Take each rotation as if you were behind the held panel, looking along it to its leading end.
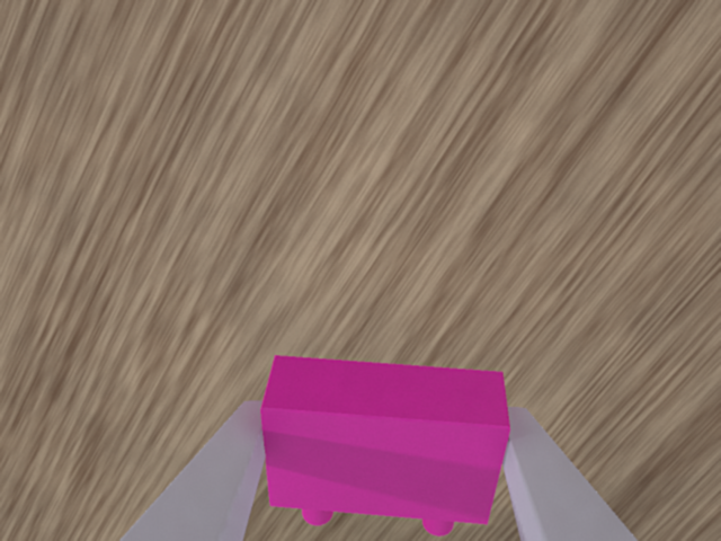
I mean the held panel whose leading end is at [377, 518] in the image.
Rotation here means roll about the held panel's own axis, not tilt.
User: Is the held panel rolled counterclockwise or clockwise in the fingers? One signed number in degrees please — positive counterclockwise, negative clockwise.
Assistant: -2
